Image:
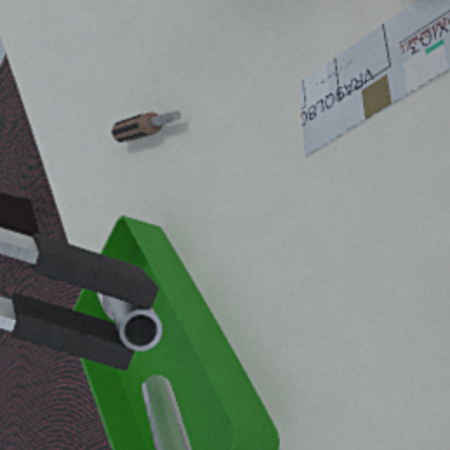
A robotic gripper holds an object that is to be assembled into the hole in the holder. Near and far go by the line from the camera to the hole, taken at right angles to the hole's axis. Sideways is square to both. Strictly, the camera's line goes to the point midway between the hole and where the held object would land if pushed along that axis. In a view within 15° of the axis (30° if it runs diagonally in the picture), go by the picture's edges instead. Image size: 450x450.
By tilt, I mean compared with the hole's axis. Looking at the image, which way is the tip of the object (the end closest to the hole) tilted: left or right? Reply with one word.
right
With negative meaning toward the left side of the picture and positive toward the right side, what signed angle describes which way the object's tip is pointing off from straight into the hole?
+3°
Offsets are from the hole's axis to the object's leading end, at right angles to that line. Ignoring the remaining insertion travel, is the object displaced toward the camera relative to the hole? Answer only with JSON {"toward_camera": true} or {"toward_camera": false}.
{"toward_camera": false}
